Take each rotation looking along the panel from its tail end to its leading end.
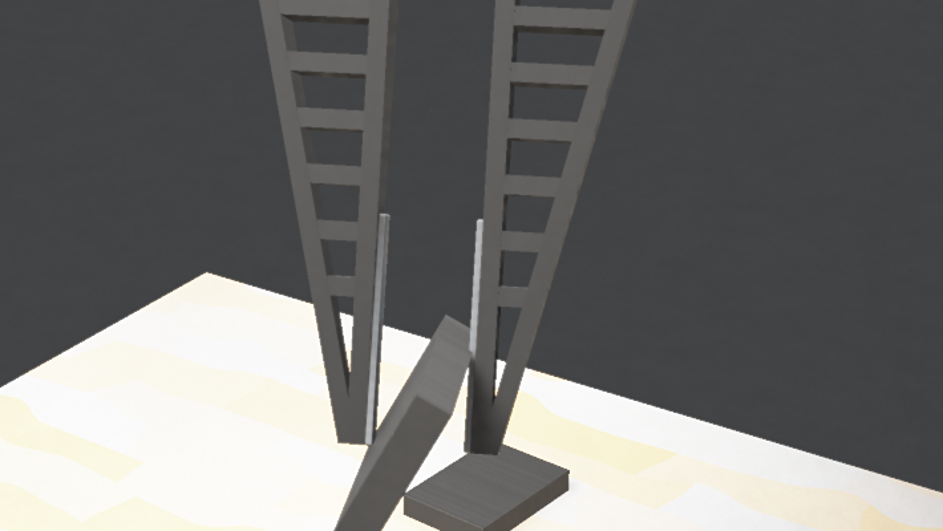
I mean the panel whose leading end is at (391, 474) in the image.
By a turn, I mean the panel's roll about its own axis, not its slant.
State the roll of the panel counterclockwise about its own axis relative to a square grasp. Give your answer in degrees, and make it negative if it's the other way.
28
